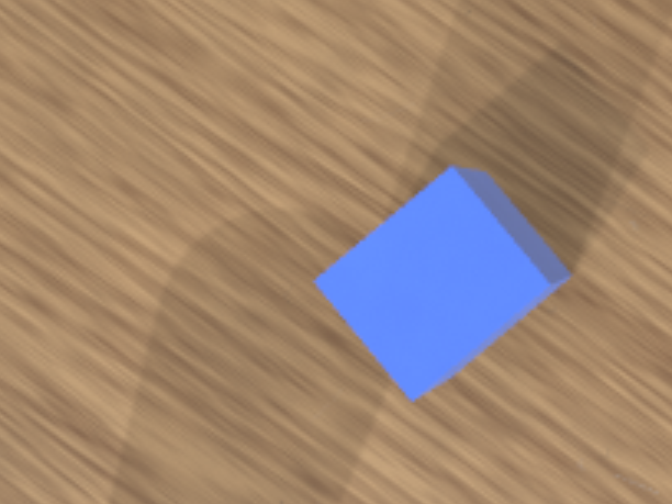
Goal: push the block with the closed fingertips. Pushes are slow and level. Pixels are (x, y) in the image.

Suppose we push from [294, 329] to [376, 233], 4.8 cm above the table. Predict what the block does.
It slides, and turns clockwise by about 40° (seen from above).
